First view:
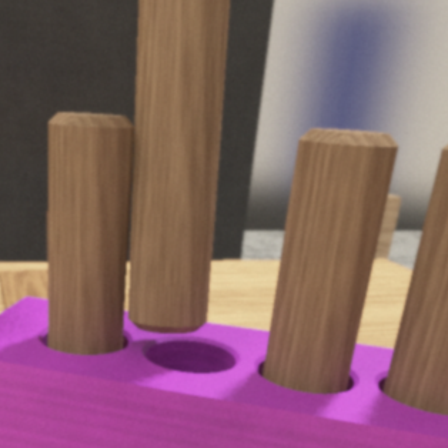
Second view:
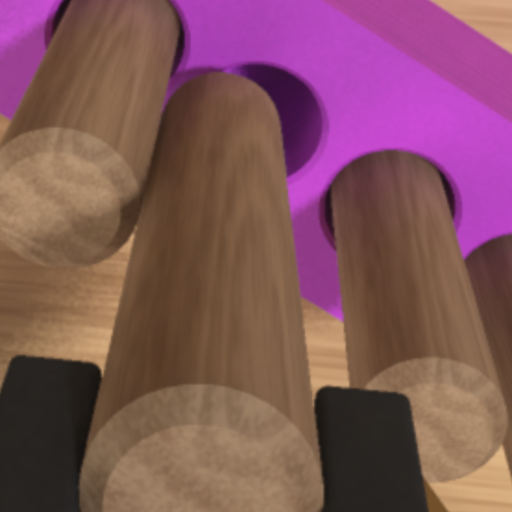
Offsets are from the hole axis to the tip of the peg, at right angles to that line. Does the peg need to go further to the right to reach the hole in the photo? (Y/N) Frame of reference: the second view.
Y

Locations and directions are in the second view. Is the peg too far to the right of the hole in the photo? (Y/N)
N

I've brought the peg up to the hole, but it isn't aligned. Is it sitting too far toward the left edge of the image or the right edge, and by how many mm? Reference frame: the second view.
The left edge, 6 mm

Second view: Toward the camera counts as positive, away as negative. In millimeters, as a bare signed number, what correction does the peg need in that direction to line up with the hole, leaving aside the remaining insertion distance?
-3

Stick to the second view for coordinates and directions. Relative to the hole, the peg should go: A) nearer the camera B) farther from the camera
B

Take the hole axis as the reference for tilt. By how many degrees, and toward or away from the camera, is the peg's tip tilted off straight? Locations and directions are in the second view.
9 degrees, away from the camera.

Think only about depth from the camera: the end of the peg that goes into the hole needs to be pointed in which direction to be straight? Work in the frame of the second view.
Toward the camera
